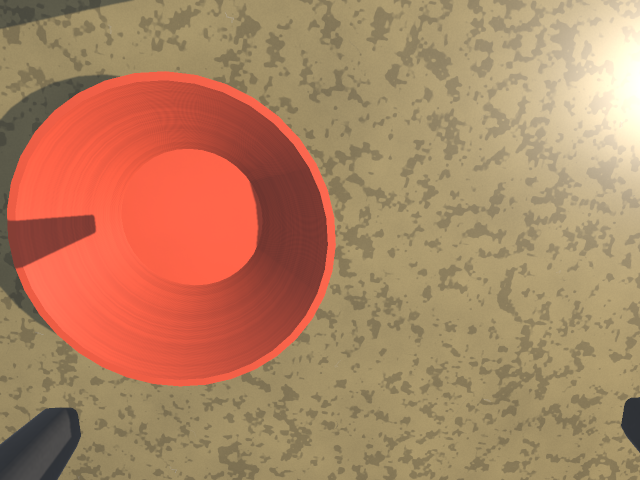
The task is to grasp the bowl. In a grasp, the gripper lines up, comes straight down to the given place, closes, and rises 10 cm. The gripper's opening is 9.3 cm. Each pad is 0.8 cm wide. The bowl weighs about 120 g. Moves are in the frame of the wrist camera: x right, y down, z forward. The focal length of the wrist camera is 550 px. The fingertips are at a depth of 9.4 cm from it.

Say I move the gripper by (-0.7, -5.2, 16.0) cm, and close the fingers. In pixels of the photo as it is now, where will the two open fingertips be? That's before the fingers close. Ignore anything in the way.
(216, 196) and (417, 193)

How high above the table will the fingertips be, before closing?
2.7 cm

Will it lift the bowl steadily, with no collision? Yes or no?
No

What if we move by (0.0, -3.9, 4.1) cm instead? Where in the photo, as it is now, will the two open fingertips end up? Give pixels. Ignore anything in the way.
(153, 210) and (530, 206)
